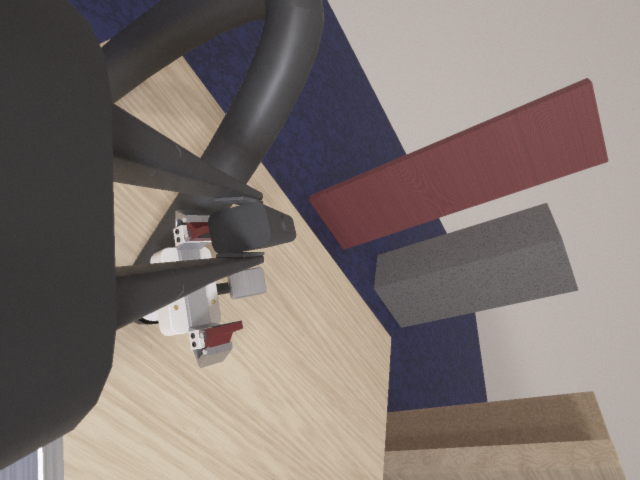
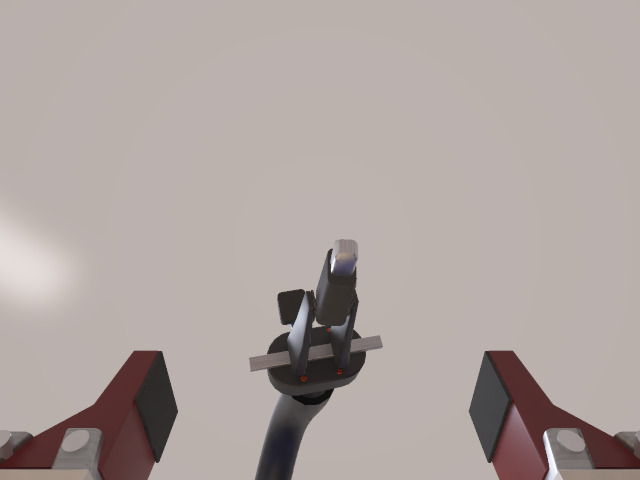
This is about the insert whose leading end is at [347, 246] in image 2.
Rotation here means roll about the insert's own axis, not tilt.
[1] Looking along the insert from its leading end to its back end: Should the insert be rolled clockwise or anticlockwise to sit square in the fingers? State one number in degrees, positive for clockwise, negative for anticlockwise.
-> -12
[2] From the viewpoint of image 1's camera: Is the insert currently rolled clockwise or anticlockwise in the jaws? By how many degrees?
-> anticlockwise, 12°
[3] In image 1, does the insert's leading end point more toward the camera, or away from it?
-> away
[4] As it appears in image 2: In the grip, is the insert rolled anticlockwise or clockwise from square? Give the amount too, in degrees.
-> clockwise, 12°
